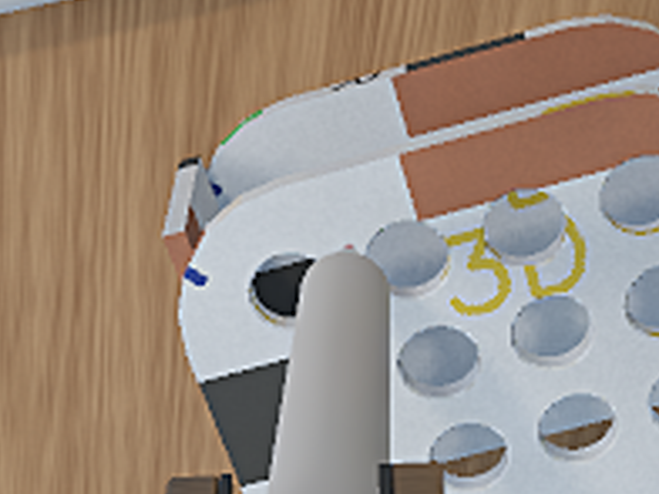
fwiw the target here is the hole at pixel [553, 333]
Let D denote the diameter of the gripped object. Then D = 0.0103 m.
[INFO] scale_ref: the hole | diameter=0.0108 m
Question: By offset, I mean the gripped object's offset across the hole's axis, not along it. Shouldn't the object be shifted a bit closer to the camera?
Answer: No
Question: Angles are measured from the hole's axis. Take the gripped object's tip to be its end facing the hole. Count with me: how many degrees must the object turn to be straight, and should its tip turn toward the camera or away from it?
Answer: 8 degrees, toward the camera.
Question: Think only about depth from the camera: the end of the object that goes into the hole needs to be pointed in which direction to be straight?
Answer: Toward the camera
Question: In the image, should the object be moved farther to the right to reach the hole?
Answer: Yes
